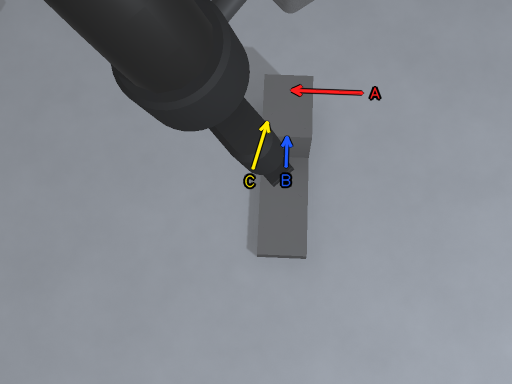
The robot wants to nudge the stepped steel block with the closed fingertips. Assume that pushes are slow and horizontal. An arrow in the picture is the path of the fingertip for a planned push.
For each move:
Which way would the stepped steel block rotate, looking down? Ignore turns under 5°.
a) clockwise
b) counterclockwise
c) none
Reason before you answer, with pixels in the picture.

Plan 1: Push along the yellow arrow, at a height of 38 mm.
Center of mass: (286, 136)
Path: (253, 168) to (267, 122)
Looking along the push, its line passes 20 mm left of the center of mass.
Pushing on the left turns it clockwise.
Answer: a
